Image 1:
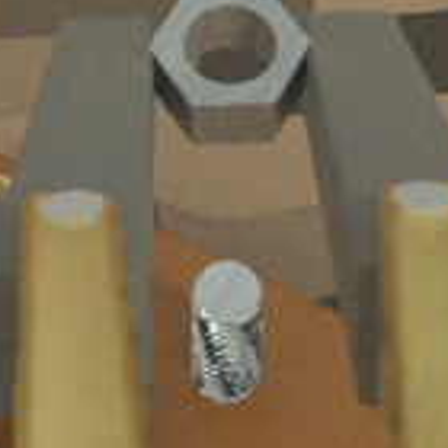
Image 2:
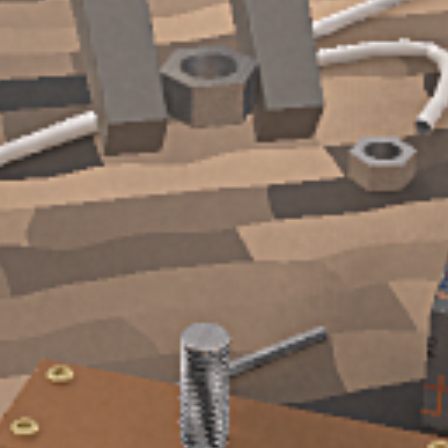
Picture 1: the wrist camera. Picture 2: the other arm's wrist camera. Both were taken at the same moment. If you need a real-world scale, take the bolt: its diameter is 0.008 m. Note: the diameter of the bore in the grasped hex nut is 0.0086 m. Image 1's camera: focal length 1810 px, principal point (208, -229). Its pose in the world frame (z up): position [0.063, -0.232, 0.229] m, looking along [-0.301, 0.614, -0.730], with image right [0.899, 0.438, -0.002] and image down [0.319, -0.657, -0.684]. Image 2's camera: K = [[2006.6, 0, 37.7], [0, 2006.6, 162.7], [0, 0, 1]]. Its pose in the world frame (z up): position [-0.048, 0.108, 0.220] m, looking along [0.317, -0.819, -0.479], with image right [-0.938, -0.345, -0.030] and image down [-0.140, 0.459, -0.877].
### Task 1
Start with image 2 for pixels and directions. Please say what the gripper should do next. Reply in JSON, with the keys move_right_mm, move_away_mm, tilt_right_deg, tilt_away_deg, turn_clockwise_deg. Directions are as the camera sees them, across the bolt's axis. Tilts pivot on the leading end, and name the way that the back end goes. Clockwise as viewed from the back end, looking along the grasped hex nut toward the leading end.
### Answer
{"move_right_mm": -0.1, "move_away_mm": 0.2, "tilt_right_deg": 0, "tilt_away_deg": 0, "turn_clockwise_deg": 0}
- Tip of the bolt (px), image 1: (227, 291)
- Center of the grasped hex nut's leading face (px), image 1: (229, 85)
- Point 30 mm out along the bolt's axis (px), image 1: (229, 145)
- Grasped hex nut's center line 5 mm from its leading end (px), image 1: (229, 55)
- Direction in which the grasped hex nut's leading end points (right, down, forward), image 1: [0.00, 0.68, 0.73]
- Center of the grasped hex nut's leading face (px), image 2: (208, 107)
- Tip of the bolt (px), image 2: (205, 335)
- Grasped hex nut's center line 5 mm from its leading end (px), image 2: (208, 77)
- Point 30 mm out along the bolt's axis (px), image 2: (207, 168)
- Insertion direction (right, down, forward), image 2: [0.03, 0.88, 0.48]
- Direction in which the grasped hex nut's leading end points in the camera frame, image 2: [0.03, 0.88, 0.48]
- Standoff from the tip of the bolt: 0.0403 m
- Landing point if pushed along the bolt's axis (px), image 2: (205, 336)
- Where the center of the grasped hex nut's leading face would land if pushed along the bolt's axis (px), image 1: (226, 289)

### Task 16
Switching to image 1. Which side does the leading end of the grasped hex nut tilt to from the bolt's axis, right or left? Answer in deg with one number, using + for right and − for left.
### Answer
0
